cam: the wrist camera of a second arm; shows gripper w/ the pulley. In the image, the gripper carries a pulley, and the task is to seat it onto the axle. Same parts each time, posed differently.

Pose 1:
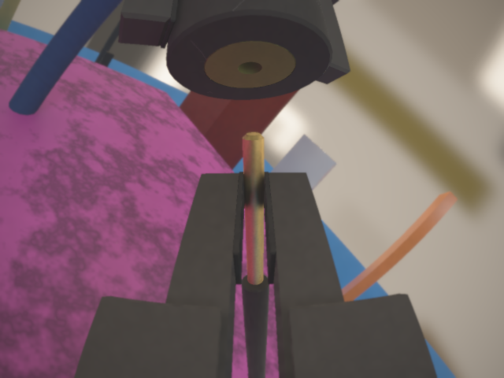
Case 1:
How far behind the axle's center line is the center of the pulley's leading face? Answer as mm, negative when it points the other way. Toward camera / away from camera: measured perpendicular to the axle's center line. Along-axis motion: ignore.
-1.1
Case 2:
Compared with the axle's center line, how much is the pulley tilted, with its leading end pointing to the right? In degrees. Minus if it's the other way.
2.3
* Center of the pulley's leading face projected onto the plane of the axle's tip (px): (251, 134)

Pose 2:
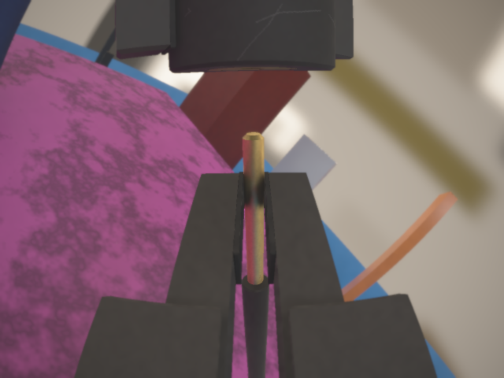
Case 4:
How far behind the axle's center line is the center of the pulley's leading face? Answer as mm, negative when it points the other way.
0.0
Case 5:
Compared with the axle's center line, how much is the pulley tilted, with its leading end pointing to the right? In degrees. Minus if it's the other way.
0.0
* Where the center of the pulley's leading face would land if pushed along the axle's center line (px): (253, 133)

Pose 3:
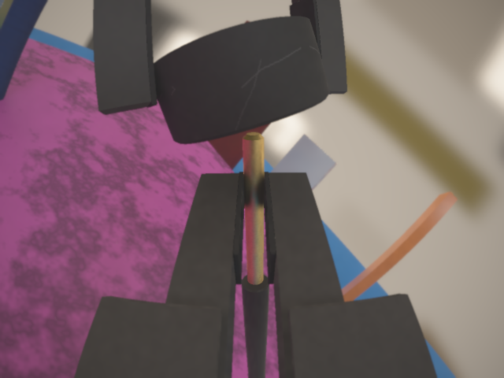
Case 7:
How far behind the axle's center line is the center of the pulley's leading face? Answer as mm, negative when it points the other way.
-1.2
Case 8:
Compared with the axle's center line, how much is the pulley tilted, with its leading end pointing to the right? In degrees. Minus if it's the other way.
16.2
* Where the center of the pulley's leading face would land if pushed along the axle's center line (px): (251, 134)

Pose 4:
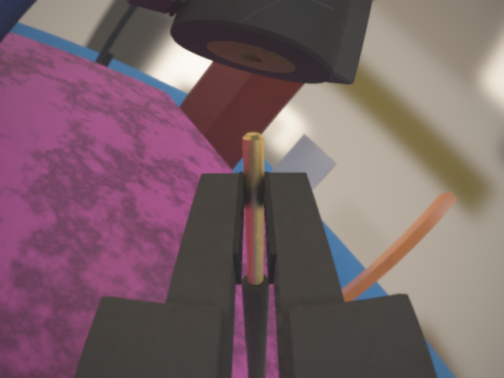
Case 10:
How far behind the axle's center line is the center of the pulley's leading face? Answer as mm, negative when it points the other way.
-1.5
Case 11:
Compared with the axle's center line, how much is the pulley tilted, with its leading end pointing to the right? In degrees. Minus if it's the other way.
-16.7
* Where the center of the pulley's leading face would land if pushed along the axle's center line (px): (251, 135)

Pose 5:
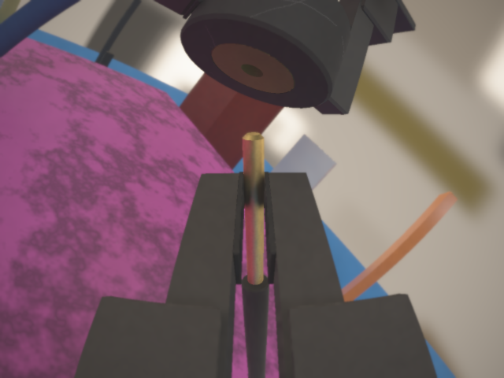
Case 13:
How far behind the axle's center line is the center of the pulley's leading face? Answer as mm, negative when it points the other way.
0.0
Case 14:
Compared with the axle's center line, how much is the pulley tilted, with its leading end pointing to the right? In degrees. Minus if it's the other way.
-23.2
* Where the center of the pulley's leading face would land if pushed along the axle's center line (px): (253, 133)

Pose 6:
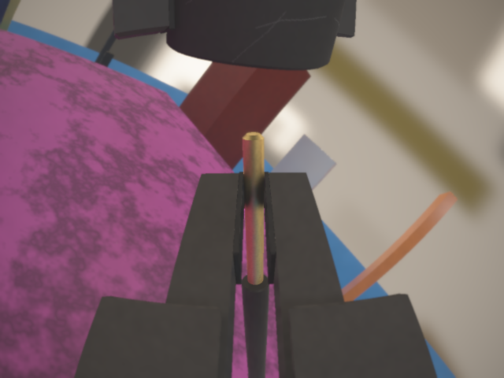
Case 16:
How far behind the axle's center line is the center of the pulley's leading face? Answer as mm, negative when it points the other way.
1.0
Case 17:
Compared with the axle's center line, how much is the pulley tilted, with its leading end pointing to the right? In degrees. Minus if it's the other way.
-8.4
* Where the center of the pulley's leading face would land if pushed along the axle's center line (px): (250, 133)

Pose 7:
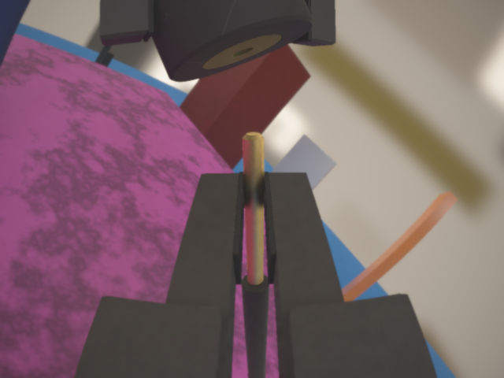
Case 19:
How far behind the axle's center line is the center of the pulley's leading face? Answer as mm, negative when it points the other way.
4.2
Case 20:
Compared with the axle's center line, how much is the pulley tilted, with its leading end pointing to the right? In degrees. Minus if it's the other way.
20.9
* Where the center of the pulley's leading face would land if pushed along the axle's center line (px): (244, 130)
